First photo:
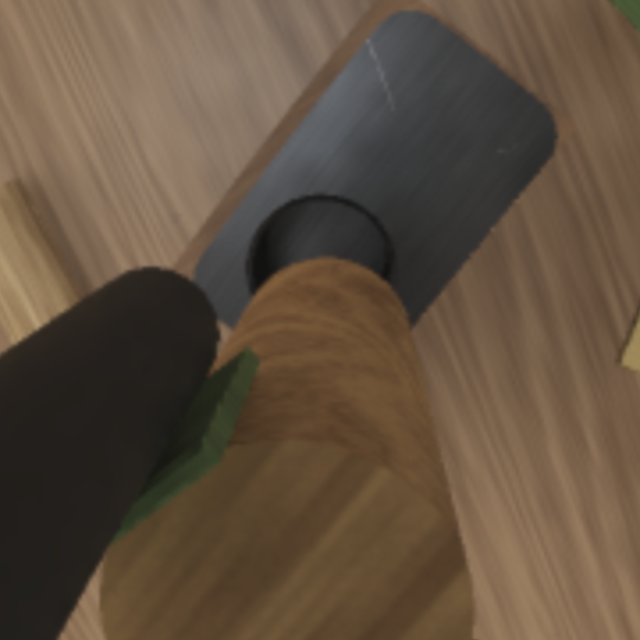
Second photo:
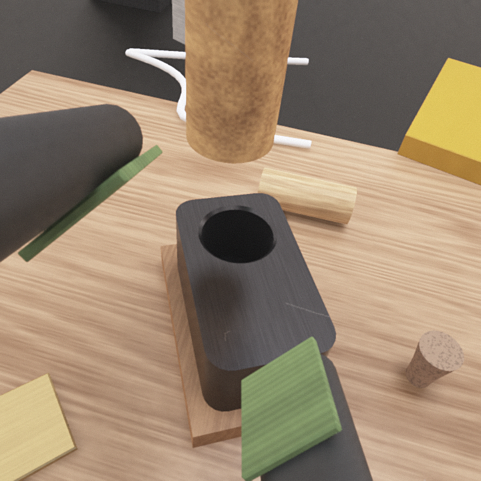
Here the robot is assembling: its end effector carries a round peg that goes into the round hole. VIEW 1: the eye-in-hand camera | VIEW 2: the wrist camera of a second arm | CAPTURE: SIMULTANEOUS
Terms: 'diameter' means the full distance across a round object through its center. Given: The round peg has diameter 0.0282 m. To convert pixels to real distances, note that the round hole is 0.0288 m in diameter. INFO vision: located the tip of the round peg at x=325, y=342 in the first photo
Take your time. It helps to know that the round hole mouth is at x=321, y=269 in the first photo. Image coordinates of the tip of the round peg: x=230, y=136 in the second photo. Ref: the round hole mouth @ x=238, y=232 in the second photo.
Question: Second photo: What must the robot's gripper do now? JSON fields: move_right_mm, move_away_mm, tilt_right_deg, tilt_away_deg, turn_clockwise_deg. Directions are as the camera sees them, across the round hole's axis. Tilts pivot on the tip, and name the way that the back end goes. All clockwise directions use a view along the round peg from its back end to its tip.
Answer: {"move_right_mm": 6.2, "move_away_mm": -1.5, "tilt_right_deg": 0, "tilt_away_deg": 0, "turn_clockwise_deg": 0}

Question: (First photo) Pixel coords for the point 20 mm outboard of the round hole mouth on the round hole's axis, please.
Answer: x=317, y=285

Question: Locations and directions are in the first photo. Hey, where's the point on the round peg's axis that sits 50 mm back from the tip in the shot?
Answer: x=311, y=439

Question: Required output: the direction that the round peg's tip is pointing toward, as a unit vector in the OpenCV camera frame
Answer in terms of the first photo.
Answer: [0.00, -0.34, 0.94]

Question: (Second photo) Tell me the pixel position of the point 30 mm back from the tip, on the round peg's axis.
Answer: x=237, y=41

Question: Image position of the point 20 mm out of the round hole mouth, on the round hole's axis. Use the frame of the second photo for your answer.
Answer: x=242, y=194

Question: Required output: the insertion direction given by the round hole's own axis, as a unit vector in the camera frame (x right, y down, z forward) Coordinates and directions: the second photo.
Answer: [-0.09, 0.67, 0.74]

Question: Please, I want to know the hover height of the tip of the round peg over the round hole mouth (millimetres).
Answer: 43 mm

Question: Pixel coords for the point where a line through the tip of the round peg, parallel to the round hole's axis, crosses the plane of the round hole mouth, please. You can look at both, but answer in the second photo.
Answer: x=222, y=228

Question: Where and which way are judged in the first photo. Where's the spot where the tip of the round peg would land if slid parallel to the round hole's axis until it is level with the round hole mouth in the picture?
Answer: x=332, y=297
